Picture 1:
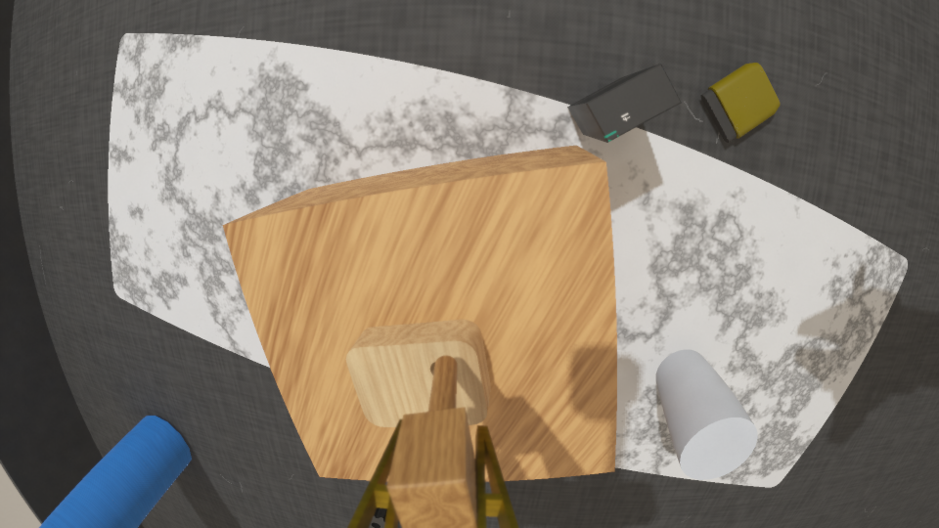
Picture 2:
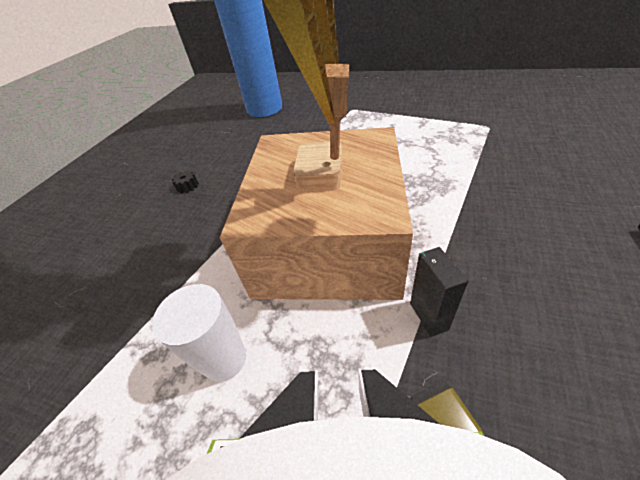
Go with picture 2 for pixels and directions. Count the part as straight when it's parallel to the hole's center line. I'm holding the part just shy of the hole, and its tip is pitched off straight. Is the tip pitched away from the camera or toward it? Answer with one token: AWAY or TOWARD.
AWAY
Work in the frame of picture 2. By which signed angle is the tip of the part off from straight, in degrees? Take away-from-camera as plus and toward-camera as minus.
+9°
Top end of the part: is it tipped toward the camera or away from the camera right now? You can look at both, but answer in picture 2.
toward
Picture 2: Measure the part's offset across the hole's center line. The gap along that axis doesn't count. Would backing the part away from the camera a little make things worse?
No
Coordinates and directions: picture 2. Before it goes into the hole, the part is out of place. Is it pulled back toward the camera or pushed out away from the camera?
Pulled back
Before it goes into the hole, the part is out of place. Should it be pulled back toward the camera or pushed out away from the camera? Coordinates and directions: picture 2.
Pushed out
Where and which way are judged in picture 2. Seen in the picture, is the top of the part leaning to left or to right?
right
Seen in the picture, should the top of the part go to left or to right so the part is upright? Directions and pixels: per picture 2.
left
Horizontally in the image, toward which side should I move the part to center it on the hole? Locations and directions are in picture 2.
The left.
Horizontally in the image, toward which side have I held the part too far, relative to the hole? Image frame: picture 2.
The right.
